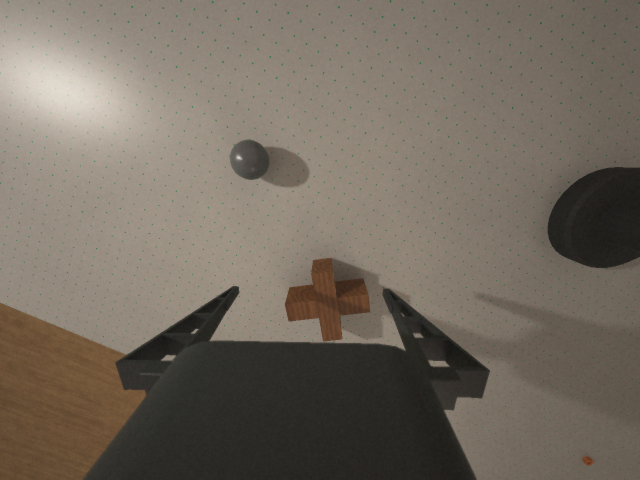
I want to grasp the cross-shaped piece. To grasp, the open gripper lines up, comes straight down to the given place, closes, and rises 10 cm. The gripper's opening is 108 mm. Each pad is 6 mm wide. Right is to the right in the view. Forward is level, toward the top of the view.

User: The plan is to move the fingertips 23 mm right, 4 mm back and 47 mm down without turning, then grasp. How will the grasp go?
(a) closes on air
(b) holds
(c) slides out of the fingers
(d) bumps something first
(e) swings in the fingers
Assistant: b
